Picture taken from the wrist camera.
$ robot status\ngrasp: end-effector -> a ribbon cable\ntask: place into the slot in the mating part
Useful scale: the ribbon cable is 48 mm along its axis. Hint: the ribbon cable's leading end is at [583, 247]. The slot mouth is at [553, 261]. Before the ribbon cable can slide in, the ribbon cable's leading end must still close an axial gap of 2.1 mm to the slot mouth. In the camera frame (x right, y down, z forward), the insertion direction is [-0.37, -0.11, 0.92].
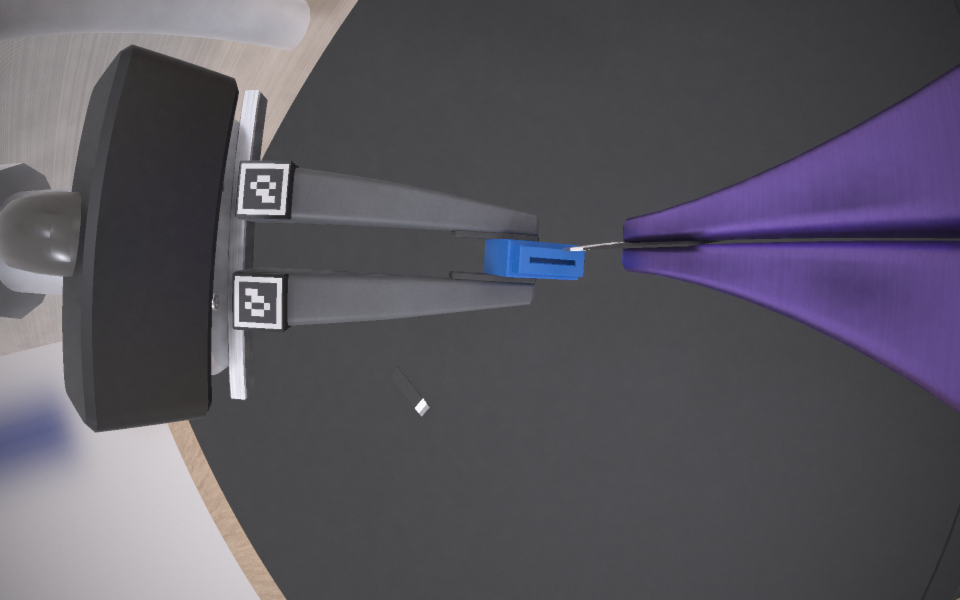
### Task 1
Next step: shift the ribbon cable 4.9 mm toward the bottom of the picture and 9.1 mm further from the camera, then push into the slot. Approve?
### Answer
No. That move goes the wrong way. Tilt the ribbon cable's tail end 3 deg toward the bottom of the picture and 3 deg nearer to the camera, pivoting on its leading end. Roll it 10 deg clockwise, as seen from its tail end. Move the ribbon cable 4.9 mm toward the bottom of the picture and 9.1 mm nearer to the camera. Then guide it straight in.

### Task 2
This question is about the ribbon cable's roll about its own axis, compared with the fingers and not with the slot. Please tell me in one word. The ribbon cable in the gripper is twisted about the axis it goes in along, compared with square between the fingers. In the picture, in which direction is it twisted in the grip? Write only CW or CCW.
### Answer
CCW

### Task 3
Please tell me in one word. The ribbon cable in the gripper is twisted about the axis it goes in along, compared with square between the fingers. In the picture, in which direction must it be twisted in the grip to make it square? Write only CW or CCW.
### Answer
CW

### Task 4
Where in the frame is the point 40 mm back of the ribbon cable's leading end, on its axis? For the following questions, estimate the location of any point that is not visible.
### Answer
[682, 242]

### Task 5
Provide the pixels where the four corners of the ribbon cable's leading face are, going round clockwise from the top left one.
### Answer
[562, 248], [602, 243], [602, 246], [562, 251]

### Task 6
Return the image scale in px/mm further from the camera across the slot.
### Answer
2.8

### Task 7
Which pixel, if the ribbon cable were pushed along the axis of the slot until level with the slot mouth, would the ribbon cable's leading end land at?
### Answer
[579, 247]
